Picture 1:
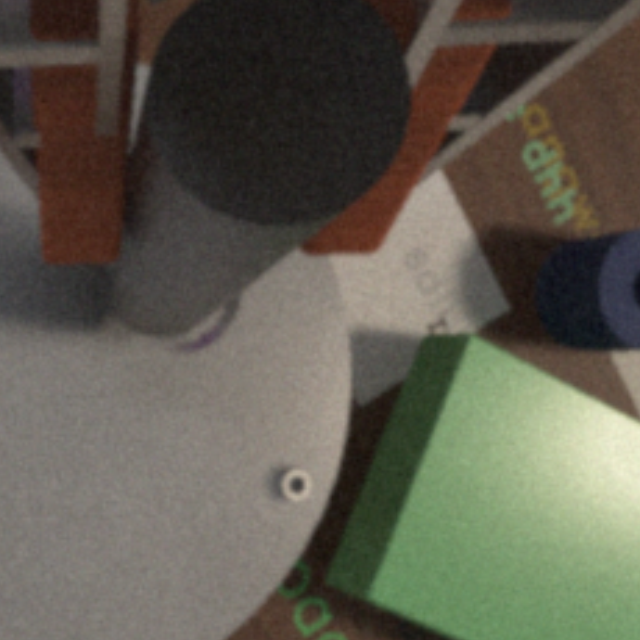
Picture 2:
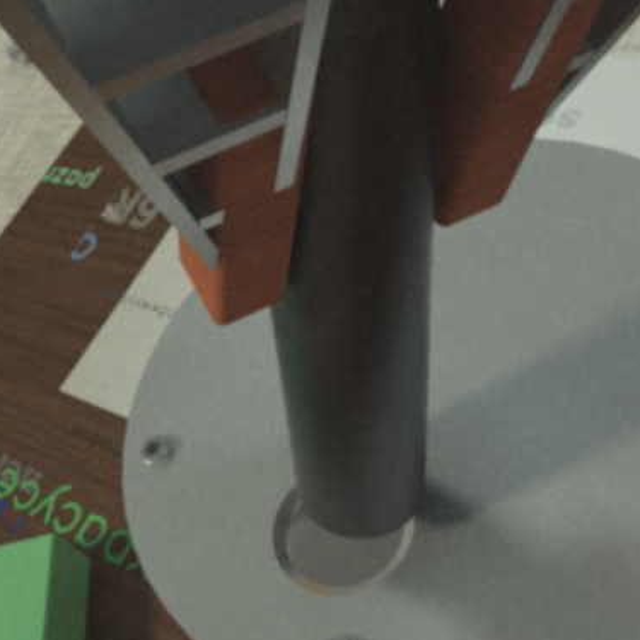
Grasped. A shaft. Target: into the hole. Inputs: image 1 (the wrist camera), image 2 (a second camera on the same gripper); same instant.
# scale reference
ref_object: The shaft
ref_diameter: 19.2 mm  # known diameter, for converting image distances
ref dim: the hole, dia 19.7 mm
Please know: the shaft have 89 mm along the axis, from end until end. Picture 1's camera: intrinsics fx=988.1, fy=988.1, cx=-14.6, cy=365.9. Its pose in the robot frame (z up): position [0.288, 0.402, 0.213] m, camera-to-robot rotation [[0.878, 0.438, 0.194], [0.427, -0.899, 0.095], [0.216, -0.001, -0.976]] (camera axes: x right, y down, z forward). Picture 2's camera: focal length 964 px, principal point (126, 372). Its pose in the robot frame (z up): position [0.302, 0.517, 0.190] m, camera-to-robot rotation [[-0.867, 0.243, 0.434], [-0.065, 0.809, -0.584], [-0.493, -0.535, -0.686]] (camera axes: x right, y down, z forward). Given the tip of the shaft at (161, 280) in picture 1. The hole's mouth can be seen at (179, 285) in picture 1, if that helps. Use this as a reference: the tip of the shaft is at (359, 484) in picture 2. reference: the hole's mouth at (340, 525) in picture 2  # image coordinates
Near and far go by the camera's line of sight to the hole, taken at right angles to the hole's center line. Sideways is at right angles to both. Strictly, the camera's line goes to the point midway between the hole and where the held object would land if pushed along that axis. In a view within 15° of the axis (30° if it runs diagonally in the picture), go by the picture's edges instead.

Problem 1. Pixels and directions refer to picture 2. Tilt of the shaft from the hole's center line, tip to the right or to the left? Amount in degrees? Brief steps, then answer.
Tip at (359, 484)
50 mm back along its center line: (345, 243)
If it were straight, that would be at (220, 290)
The difference has a component of 127.0 px to the right
At about 8.73 px/mm, that's 127.0 / 8.73 = 14.5 mm
Its tail end leans asin(14.5 / 50) = 17° that way, so its tip points to the left
=> left, 17°
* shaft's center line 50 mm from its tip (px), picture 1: (203, 213)
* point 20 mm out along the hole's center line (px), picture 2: (293, 467)
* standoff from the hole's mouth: 7.2 mm
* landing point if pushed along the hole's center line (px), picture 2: (374, 504)
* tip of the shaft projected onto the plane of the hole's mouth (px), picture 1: (144, 283)
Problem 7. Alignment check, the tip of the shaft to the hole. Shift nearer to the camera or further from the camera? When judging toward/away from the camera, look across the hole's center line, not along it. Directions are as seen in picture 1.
further
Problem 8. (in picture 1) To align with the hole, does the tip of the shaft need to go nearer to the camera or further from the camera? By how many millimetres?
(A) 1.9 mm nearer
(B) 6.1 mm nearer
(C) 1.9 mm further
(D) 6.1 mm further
D
